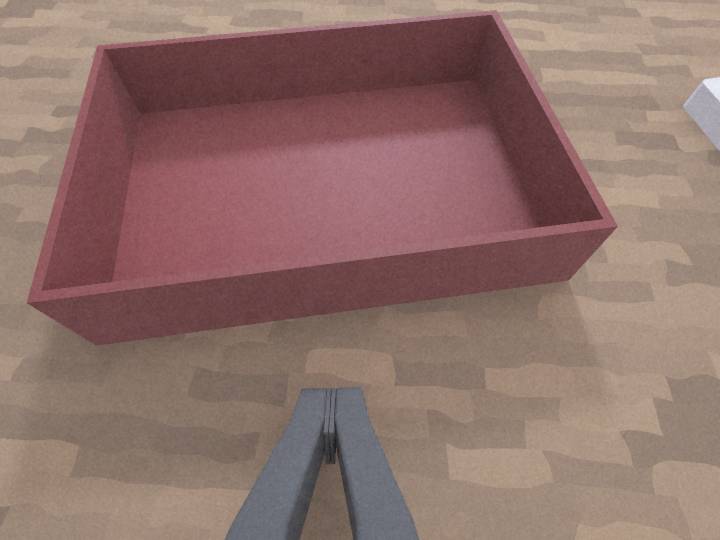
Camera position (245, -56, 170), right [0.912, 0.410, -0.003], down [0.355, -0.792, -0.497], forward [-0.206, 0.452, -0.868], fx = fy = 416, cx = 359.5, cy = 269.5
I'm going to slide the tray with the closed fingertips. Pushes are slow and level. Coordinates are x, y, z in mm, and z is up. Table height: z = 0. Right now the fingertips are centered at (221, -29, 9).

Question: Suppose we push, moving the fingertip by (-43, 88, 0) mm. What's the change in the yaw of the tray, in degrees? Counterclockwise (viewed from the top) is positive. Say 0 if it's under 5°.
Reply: 0

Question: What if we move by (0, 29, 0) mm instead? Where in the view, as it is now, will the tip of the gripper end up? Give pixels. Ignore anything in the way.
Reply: (363, 336)

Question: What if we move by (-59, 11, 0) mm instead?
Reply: (217, 318)
